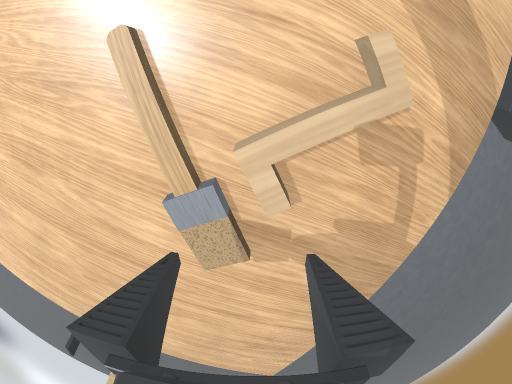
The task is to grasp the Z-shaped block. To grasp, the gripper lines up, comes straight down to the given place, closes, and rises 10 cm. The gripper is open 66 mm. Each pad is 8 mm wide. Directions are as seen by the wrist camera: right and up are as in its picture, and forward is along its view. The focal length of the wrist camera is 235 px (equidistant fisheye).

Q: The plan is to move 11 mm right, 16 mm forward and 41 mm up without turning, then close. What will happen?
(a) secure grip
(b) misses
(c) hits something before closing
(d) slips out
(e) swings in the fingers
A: b

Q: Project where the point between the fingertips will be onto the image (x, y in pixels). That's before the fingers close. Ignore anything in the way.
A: (261, 180)

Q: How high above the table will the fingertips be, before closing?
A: 30 mm

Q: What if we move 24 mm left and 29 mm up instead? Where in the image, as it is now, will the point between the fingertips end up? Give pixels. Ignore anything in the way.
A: (194, 203)

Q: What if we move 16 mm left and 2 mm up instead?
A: (210, 256)

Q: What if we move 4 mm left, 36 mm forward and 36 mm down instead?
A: (239, 294)
